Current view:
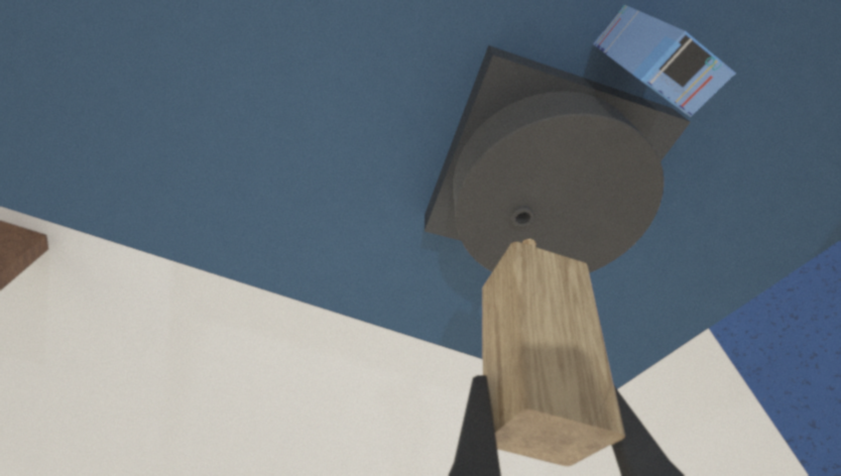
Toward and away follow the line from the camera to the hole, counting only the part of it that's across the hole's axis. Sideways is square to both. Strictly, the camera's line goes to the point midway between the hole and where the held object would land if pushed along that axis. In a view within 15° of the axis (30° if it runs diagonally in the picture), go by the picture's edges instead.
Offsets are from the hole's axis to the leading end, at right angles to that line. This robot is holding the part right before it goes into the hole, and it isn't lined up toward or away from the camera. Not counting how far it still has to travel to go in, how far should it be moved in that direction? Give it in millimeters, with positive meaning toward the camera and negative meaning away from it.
+2.4 mm
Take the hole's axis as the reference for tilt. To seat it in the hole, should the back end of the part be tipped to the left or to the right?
right
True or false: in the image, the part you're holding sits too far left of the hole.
True
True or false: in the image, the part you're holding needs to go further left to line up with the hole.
False
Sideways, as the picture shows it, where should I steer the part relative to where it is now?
Further right
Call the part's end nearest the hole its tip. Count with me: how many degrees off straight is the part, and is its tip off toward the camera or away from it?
1.7 degrees, toward the camera.
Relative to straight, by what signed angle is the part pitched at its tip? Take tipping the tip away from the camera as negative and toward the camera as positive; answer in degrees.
+1.7°
